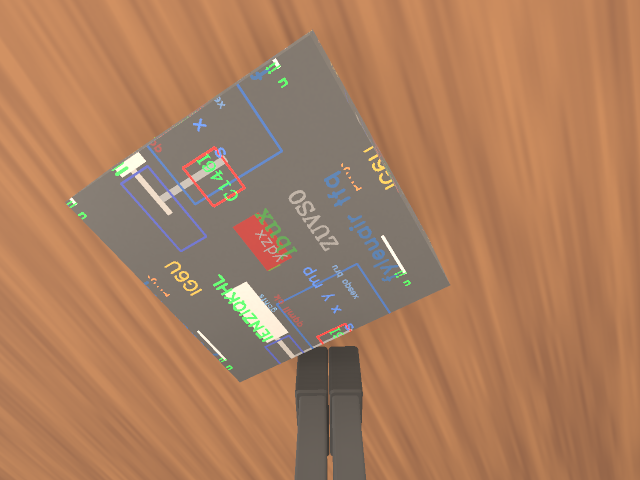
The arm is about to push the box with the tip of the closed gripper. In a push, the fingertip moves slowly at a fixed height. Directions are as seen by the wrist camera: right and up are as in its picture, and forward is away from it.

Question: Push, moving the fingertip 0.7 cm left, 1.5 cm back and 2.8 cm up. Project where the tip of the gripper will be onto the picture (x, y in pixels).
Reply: (302, 287)

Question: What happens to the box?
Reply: It slides along with almost no turn.
